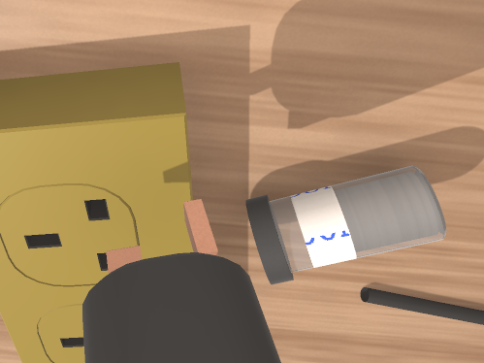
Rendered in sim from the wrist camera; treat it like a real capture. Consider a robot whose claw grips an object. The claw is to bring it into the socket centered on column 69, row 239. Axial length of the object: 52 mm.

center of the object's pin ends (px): (154, 247)
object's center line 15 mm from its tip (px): (166, 304)
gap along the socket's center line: 15.3 mm
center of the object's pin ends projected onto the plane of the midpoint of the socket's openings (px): (152, 197)
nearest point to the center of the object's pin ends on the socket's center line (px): (64, 288)
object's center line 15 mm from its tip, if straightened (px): (157, 305)

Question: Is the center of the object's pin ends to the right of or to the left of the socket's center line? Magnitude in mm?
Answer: 21.9 mm right

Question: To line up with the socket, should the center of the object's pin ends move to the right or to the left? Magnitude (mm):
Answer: 21.9 mm left

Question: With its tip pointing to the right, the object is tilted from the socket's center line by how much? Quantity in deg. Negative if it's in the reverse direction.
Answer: -7

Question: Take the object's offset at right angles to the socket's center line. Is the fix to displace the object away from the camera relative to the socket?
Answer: Yes
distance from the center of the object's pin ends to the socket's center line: 28.3 mm
